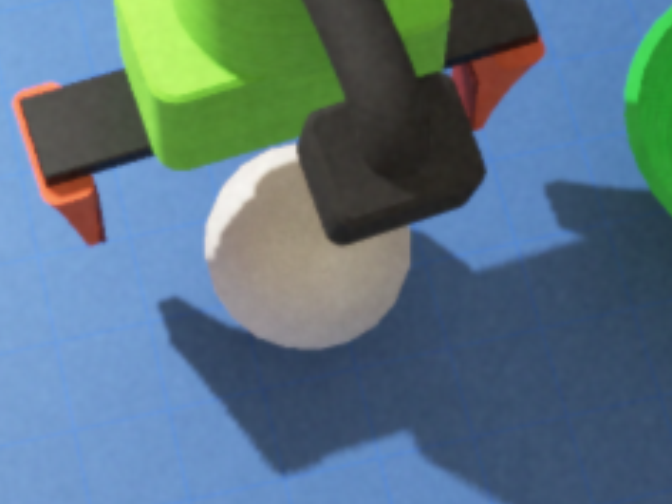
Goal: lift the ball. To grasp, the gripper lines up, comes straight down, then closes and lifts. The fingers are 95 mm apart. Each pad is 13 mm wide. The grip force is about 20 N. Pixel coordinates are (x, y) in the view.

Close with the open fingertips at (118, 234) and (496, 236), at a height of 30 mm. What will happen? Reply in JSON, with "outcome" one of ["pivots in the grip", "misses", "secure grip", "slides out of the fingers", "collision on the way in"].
{"outcome": "secure grip"}
